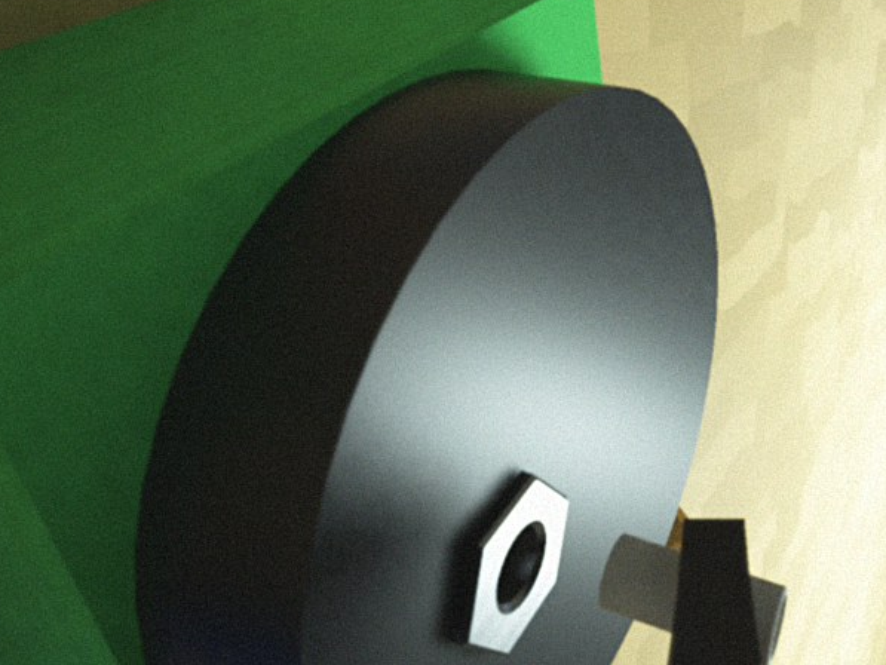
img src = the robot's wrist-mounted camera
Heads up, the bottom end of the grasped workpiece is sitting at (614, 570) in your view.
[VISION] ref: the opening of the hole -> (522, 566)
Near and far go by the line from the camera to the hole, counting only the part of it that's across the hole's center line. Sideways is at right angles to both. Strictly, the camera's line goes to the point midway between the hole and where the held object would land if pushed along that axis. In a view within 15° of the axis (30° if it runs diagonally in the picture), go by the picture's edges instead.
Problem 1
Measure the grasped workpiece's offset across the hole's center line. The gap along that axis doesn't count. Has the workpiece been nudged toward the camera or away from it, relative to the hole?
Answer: Away from it

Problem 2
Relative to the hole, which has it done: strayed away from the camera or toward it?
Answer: away

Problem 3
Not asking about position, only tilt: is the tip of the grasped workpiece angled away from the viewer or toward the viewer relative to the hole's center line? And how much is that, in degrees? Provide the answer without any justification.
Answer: toward, 6°

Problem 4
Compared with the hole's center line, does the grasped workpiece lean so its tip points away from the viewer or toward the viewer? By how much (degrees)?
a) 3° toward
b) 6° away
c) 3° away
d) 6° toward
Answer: d

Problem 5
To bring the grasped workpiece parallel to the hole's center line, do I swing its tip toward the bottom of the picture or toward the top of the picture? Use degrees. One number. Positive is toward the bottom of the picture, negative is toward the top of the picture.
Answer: -1

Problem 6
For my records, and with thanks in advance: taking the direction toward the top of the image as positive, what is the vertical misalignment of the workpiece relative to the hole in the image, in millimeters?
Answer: +2 mm

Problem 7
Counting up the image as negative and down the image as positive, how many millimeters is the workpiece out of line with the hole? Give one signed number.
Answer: -2 mm

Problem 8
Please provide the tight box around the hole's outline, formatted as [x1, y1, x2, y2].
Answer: [499, 526, 543, 607]

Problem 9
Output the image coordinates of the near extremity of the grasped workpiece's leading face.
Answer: (604, 566)

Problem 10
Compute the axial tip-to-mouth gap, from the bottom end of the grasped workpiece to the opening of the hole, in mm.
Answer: 7 mm

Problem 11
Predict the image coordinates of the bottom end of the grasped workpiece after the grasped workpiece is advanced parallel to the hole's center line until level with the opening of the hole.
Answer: (538, 543)
